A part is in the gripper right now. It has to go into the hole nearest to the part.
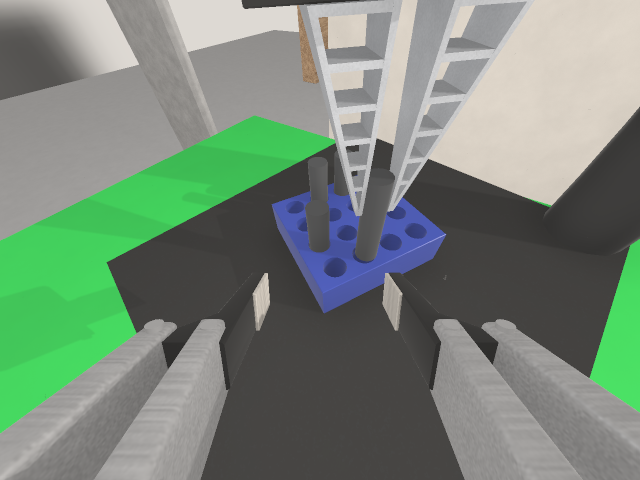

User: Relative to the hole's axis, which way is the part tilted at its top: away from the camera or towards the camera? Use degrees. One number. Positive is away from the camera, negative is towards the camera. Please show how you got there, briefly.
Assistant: Tip at (365, 252)
50 mm back along its center line: (374, 207)
If it were straight, that would be at (374, 207)
The difference has a component of 0.0 px away from the camera
At about 0.97 px/mm, that's 0.0 / 0.97 = 0.0 mm
Its top leans asin(0.0 / 50) = 0° that way
=> 0
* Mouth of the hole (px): (363, 253)
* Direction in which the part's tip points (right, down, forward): [0.04, 0.64, 0.77]
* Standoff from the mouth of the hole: 1.9 mm
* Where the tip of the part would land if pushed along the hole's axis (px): (365, 253)
